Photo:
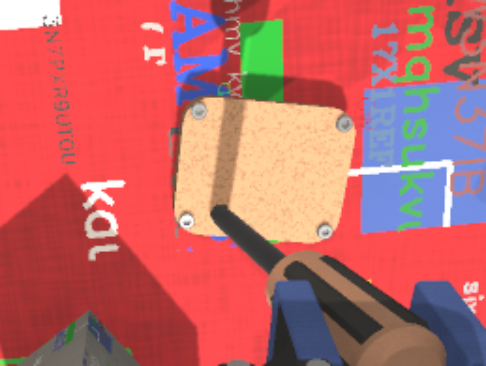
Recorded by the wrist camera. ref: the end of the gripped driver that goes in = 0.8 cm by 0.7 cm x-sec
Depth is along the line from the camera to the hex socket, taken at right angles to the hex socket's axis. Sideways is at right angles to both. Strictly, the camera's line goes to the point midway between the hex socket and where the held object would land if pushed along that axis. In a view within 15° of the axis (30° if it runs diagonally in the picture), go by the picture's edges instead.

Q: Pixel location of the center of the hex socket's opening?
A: (220, 213)

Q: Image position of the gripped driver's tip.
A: (219, 214)

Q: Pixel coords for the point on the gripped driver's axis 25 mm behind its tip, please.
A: (237, 230)

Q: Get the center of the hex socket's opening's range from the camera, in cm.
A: 27.0 cm

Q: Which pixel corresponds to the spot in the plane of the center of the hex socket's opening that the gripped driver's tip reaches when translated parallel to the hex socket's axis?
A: (218, 213)

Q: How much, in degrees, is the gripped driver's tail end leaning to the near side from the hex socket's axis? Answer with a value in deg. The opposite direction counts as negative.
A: -4.5

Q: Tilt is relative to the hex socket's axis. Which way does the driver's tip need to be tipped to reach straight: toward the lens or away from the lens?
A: Away from the lens, by 4.5°.

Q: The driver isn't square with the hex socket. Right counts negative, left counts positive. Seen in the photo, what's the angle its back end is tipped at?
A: -7.1°

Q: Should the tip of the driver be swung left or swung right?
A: It should be swung right.

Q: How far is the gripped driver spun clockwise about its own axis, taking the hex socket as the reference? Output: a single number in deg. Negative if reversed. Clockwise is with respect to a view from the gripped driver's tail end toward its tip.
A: -5.2
